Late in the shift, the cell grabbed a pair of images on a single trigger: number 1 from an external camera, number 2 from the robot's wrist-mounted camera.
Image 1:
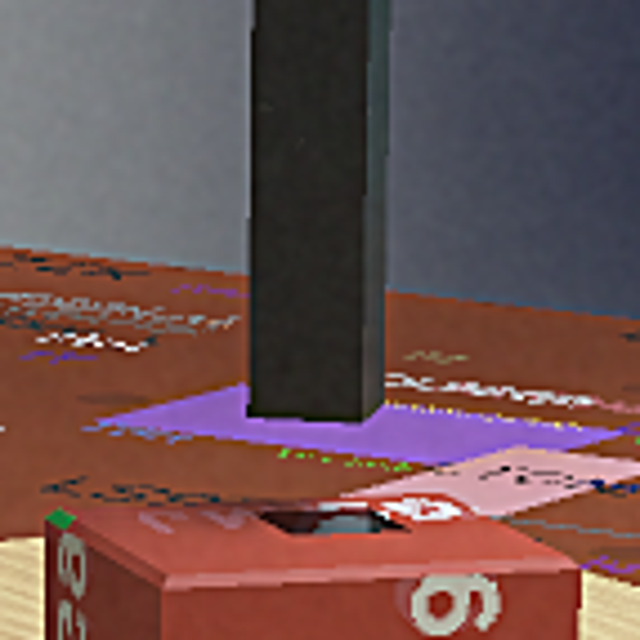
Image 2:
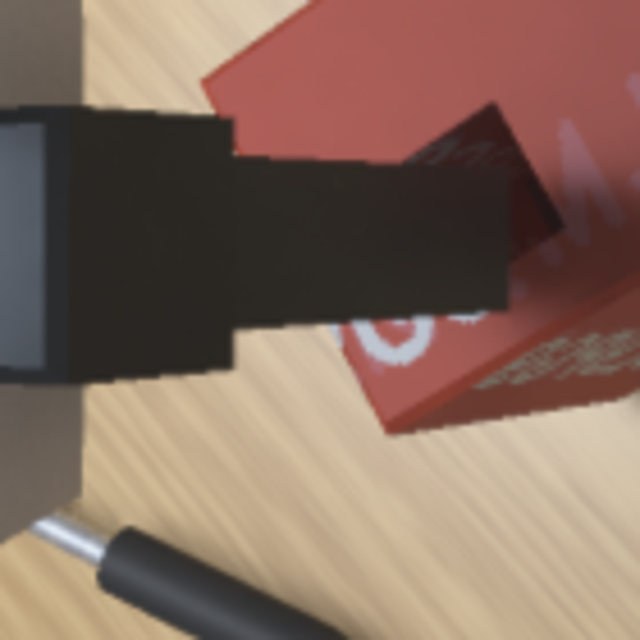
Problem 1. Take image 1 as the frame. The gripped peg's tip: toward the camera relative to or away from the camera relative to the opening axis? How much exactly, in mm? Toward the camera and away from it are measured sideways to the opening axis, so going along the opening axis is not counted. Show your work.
Image 1: tip at (315, 411), opening at (330, 521)
Image 2: tip at (443, 239), opening at (469, 202)
Let g be the gap along the axis, d the offset away from image 1's camera, and s the offset to the right in image 1
s ≈ -1.5 mm
In image 1 it looks 9.8 mm out along the axis: 0.98 g + 0.19 d = 9.8
In image 2 it looks 2.8 mm across the axis (down is positive): 0.98 d + 0.21 s = 2.8
Solving: g = 9.4 mm, d = 3.2 mm
=> Away, 3.2 mm
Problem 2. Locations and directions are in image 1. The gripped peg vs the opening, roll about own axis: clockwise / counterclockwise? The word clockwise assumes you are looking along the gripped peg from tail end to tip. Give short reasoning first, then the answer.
Across its tip, its midline runs from (259, 408) to (372, 414)
Matched to the opening, that would run from (261, 413) to (370, 409)
So it's rolled about 31° clockwise
=> Clockwise
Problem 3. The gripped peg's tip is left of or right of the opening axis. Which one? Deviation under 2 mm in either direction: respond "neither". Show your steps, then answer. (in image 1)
Tip at (315, 411), opening at (330, 521)
Gap along the axis ≈ 9.4 mm
Pushed straight in, it lands at (314, 514)
Its miss has a component of 16.5 px left
Scale that way ≈ 11.18 px/mm
Offset = 16.5 / 11.18 = 1.5 mm
=> neither
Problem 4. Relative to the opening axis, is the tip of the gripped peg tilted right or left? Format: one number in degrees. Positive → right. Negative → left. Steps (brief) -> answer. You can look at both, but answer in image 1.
Tip at (315, 411)
30 mm back along its center line: (320, 76)
If it were straight, that would be at (320, 76)
The difference has a component of 0.0 px right
At about 11.37 px/mm, that's 0.0 / 11.37 = 0.0 mm
Its tail end leans asin(0.0 / 30) = 0° that way
=> 0
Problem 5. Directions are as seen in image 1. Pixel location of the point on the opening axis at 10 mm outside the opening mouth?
(332, 411)
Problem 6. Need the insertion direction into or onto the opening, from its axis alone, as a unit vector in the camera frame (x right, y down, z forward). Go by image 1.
[-0.03, 0.96, 0.29]
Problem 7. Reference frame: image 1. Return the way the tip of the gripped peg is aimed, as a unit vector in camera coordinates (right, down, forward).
[-0.03, 0.96, 0.29]
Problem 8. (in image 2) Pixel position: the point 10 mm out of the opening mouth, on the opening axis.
(414, 201)
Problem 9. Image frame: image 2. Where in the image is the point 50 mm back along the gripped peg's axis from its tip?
(78, 243)
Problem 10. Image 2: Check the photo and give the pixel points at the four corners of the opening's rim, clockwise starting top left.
(376, 177), (494, 99), (567, 227), (445, 303)
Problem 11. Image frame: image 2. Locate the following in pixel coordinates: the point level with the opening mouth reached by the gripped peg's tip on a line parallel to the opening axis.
(494, 239)
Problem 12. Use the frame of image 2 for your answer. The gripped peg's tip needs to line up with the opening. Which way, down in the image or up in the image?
Up
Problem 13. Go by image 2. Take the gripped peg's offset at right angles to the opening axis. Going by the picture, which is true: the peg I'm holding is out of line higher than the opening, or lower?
lower
